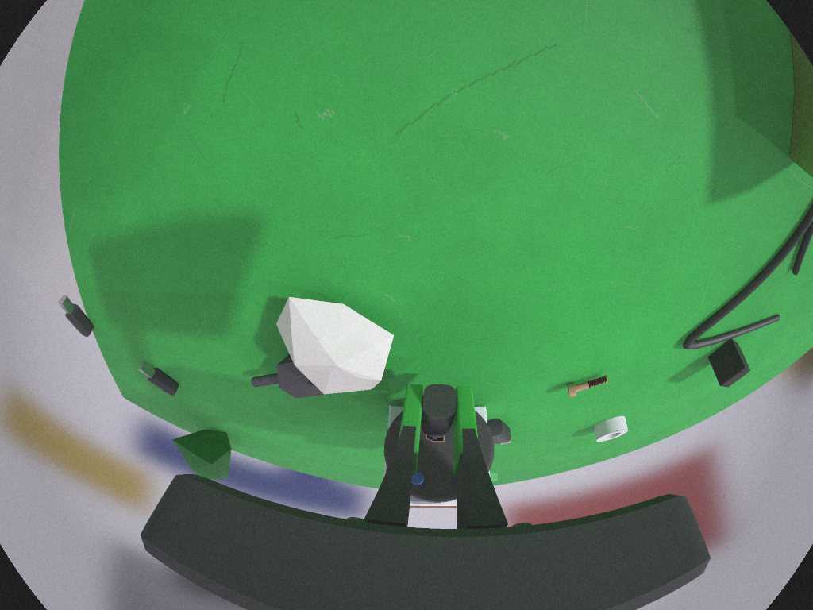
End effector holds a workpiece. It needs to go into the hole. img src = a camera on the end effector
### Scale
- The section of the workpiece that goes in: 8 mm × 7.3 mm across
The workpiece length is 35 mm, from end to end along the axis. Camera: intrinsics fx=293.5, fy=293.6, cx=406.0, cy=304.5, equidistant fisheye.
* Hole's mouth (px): [435, 432]
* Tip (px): [434, 429]
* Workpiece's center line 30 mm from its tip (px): [438, 405]
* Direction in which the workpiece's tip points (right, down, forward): [0.03, 0.66, 0.75]
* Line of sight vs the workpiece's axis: 17°
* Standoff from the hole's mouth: 8.3 mm
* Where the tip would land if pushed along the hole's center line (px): [433, 434]
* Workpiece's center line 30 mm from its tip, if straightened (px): [439, 405]
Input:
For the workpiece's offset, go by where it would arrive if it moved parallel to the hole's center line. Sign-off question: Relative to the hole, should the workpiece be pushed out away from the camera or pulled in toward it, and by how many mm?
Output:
Out away from the camera, 1.0 mm
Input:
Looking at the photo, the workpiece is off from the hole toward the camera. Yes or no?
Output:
Yes
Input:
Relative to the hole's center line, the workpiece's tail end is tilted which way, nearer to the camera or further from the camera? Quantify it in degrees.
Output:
0°
